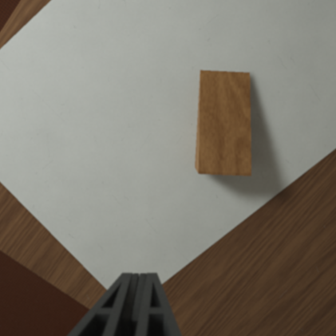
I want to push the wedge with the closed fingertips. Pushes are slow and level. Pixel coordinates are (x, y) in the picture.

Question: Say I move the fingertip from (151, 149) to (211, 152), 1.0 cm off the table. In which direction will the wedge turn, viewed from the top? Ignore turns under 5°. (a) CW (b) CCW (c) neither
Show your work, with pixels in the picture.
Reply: In the picture, it goes mostly right.
The center of mass is at (222, 135).
The push's line passes below the center of mass.
Pushing right, below the center of mass, turns it counterclockwise.
Answer: b
